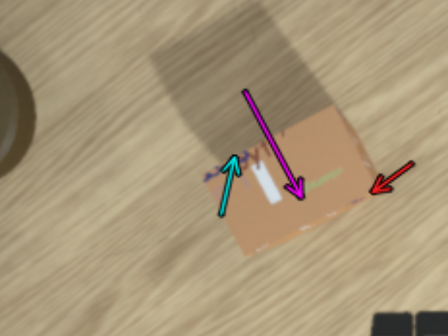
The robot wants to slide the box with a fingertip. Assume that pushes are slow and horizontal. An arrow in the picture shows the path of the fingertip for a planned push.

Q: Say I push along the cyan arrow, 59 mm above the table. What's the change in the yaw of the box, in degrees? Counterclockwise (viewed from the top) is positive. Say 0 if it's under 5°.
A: -26
